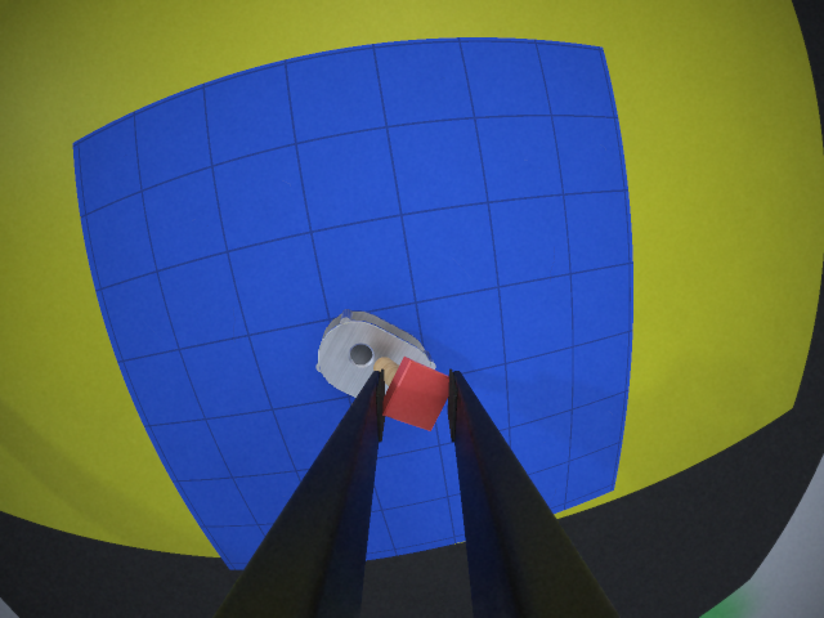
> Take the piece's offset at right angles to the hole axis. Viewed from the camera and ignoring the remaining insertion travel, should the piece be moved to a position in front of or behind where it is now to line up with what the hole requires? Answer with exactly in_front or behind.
in_front
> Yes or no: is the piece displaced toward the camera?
No
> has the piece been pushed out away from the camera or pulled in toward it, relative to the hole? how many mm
pushed out away from the camera, 3.0 mm
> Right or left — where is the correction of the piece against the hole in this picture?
Left
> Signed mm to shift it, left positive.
9.1 mm
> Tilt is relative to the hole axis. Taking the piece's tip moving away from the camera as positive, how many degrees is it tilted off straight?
5°
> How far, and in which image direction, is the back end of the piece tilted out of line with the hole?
17° to the right
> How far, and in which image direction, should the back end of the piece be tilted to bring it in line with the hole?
17° to the left
